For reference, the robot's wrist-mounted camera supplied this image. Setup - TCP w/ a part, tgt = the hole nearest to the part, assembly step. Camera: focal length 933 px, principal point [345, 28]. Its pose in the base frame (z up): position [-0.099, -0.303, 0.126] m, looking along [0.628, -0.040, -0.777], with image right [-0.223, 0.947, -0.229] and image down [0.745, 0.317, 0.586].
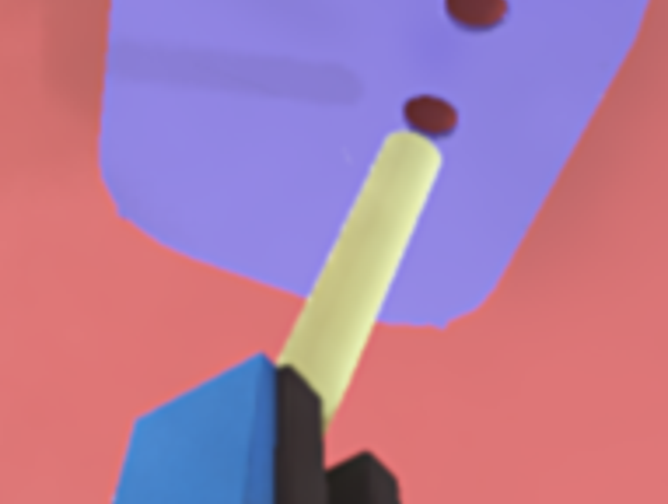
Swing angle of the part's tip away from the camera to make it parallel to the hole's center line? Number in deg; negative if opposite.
6

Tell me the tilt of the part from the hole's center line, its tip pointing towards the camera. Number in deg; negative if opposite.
6

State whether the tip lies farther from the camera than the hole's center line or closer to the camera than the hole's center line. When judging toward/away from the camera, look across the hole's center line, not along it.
Closer

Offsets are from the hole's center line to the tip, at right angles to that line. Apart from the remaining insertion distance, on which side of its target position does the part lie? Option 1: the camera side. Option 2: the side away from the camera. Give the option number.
1

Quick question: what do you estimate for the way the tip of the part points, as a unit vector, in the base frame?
[-0.12, 0.13, -0.98]

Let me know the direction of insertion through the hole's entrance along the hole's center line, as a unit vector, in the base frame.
[0.00, 0.00, -1.00]

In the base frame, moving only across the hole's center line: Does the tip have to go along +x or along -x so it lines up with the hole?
+x
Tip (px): [412, 152]
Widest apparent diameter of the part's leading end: 59 px
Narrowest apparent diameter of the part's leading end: 36 px
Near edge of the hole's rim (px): [434, 97]
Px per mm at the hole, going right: 7.2
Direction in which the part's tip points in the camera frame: [0.37, -0.63, 0.68]
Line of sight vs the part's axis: 52°
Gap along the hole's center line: 1.06 cm
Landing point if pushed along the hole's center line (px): [425, 99]
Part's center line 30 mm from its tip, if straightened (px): [361, 351]
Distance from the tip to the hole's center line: 0.35 cm
